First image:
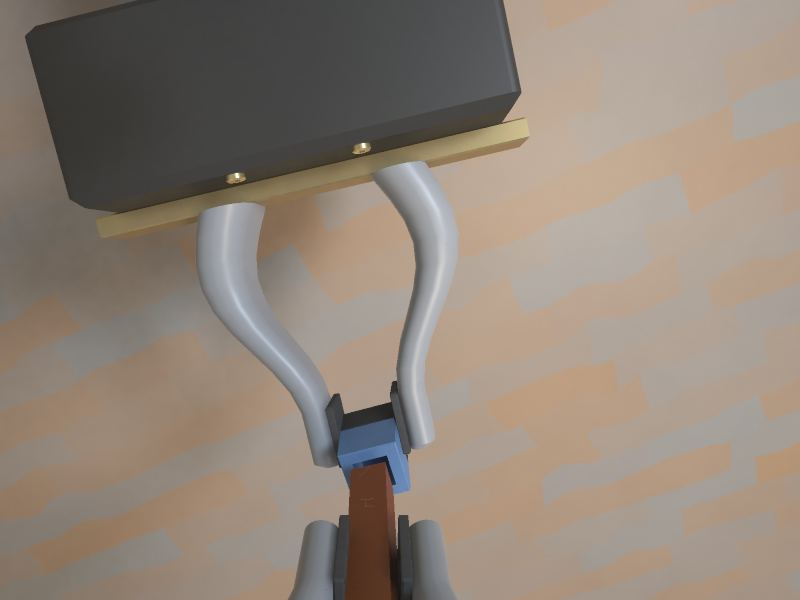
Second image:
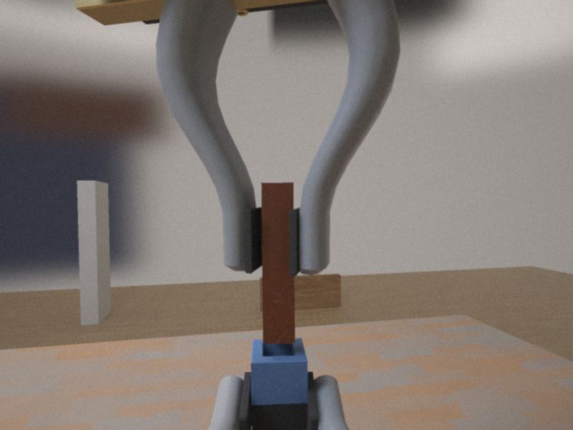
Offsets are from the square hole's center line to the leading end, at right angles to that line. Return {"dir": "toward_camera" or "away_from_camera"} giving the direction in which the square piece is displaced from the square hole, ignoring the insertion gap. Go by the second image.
{"dir": "toward_camera"}
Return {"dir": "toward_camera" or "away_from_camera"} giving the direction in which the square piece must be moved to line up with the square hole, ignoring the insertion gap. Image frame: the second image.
{"dir": "away_from_camera"}
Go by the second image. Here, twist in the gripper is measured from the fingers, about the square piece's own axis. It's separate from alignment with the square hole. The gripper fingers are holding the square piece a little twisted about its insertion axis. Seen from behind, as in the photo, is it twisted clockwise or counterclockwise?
Counterclockwise
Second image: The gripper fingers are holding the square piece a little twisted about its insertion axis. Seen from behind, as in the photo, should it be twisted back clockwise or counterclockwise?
Clockwise
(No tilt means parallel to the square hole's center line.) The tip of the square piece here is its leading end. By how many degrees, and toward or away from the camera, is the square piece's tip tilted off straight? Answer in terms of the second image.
4 degrees, toward the camera.
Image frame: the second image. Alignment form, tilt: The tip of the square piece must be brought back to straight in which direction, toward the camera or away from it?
The tip must be brought back 4° away from the camera.
